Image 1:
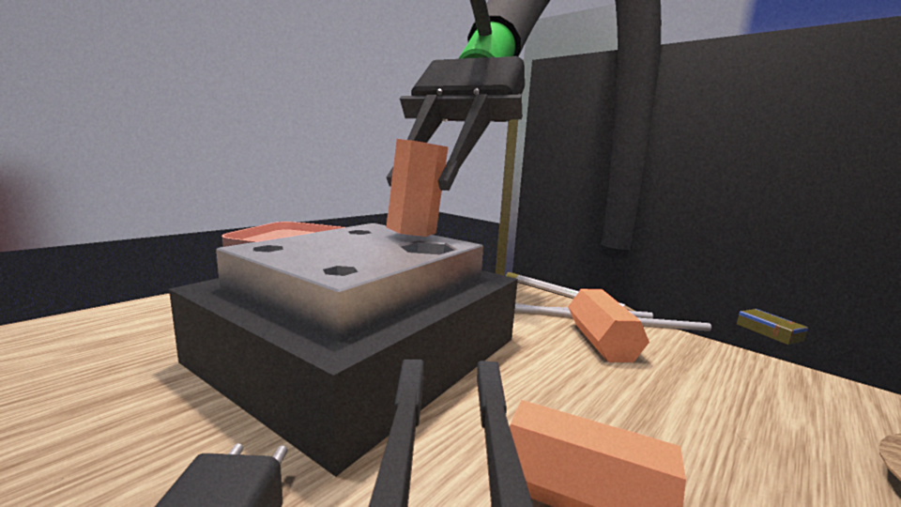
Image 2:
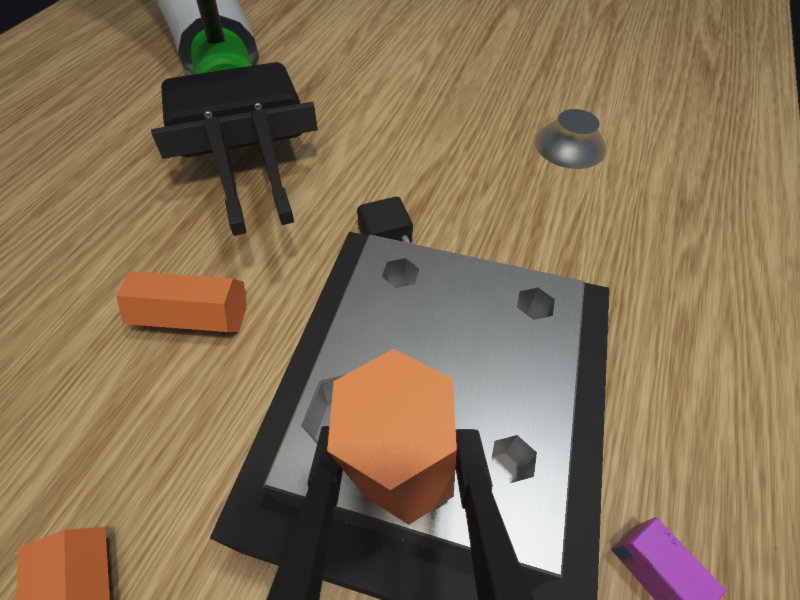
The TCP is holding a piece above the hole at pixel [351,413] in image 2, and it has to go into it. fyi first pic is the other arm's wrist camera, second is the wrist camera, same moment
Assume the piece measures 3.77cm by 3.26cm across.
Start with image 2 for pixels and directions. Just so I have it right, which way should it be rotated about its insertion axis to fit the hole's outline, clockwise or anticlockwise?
Clockwise

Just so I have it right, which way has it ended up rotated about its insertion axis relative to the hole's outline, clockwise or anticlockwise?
Anticlockwise

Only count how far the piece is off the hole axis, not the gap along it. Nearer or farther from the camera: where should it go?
farther

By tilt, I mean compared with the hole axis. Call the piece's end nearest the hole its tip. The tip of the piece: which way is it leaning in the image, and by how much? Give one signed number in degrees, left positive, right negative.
-6°

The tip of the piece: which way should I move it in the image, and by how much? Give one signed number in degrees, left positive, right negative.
6°

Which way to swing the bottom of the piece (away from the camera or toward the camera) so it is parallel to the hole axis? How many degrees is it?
2 deg toward

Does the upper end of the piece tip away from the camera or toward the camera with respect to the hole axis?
toward
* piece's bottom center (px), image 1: (411, 230)
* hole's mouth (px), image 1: (427, 247)
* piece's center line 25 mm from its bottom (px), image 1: (415, 197)
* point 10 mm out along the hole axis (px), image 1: (428, 233)
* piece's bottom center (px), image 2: (409, 469)
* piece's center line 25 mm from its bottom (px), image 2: (403, 452)
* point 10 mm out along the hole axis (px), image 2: (349, 404)
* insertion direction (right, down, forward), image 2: [-0.01, 0.56, 0.83]
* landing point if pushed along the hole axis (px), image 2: (408, 473)
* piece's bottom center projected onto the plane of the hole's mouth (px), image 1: (411, 237)
